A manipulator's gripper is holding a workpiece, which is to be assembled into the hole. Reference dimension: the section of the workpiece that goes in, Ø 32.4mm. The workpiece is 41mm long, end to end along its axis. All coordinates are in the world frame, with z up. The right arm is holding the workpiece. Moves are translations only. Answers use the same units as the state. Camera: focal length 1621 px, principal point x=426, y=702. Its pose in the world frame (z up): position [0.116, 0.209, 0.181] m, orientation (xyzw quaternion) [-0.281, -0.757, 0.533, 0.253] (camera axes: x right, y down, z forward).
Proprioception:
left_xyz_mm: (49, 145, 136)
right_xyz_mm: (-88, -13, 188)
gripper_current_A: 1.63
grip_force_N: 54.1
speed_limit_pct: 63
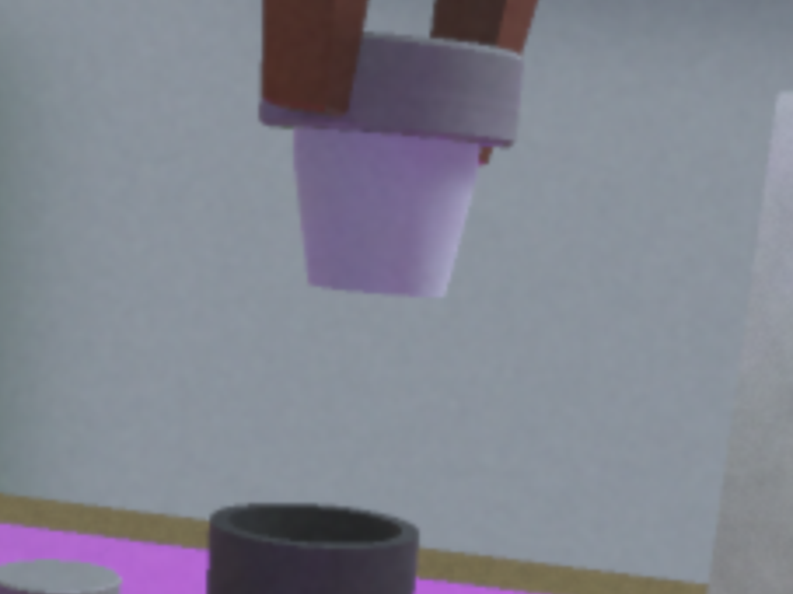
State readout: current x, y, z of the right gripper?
(-88, -13, 188)
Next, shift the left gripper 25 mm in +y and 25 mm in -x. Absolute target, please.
(24, 170, 136)
